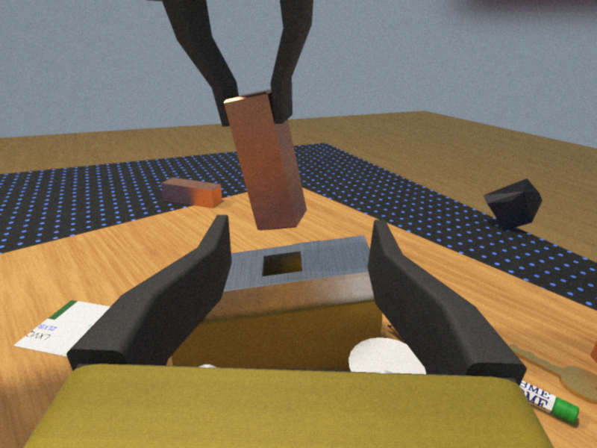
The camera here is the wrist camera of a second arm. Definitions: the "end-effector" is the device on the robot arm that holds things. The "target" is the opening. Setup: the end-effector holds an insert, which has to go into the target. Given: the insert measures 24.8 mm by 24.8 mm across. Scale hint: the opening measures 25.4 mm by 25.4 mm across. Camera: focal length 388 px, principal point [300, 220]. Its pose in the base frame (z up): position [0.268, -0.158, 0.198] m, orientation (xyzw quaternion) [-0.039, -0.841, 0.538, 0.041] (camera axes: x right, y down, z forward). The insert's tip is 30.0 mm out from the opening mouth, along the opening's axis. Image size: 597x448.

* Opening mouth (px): [282, 263]
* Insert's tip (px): [283, 221]
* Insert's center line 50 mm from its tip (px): [264, 140]
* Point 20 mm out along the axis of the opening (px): [277, 236]
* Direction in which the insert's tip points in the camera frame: [0.20, 0.91, 0.36]
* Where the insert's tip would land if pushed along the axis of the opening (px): [290, 263]
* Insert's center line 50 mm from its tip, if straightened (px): [269, 140]
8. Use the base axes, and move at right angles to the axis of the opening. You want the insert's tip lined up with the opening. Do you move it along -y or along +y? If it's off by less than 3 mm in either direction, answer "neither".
neither
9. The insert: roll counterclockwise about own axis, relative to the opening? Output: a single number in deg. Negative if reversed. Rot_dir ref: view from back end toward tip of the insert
-16.0
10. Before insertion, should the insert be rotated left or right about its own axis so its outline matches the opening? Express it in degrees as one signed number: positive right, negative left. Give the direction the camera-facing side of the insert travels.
16.0
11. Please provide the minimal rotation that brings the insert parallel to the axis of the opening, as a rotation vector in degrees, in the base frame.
[-4, -4, 1]
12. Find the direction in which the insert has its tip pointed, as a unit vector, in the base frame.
[-0.22, 0.08, -0.97]
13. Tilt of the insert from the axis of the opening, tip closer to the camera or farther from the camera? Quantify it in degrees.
Closer, 4.2 degrees
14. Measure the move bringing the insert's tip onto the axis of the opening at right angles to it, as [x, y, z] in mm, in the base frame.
[5.2, -1.9, -0.9]
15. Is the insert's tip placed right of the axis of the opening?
Yes
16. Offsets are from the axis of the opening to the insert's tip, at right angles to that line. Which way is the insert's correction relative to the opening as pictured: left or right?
Left
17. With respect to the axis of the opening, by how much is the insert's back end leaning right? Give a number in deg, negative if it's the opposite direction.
-3.5
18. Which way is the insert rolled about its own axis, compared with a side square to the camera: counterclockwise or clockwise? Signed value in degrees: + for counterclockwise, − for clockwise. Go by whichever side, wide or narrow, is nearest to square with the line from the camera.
-21.4
